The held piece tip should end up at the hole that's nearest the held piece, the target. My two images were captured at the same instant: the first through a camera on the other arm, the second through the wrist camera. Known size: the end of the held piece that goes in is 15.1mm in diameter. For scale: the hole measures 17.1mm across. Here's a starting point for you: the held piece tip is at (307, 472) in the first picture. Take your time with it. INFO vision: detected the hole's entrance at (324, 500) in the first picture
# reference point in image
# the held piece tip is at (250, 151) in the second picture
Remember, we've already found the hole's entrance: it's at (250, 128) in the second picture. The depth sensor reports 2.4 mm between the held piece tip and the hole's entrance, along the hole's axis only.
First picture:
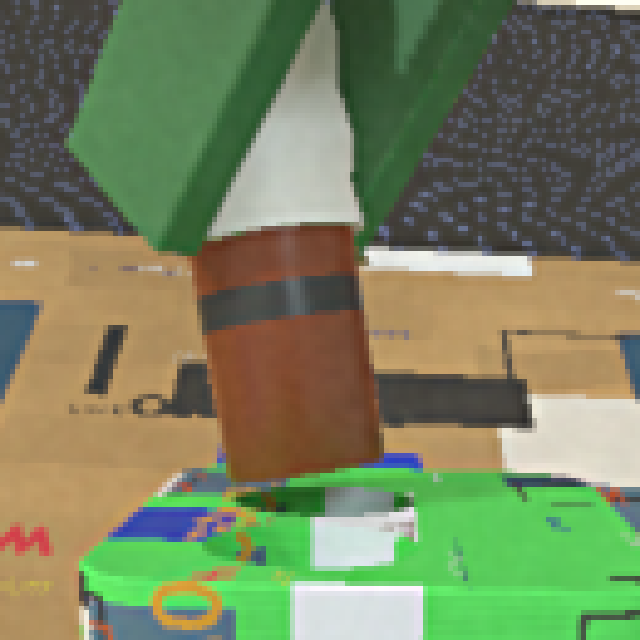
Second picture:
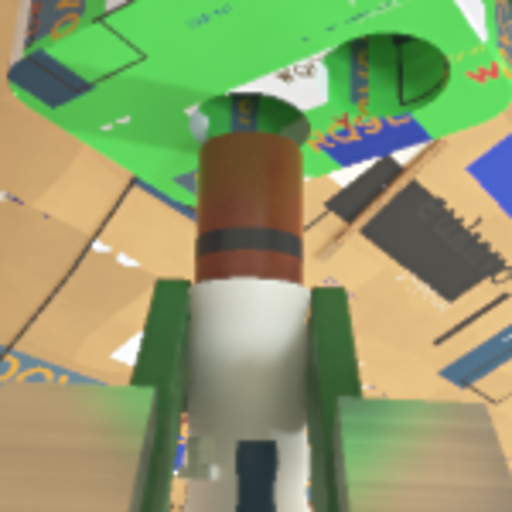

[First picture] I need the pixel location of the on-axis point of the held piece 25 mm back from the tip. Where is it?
(261, 187)

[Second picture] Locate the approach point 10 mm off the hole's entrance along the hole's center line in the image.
(246, 191)

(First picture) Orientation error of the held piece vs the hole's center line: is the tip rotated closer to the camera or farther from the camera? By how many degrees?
Closer, 6°

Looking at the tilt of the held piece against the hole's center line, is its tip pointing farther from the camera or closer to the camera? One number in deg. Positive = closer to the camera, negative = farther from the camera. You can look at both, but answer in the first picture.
6

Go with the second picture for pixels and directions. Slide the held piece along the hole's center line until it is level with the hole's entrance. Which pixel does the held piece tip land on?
(251, 136)

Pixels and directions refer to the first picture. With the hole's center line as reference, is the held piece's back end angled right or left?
Left

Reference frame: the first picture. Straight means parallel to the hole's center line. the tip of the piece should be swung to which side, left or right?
left

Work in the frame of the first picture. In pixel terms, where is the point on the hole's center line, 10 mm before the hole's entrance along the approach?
(325, 390)

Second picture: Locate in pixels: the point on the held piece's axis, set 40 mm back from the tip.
(246, 434)

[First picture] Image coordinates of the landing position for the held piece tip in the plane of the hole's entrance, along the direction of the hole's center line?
(307, 498)
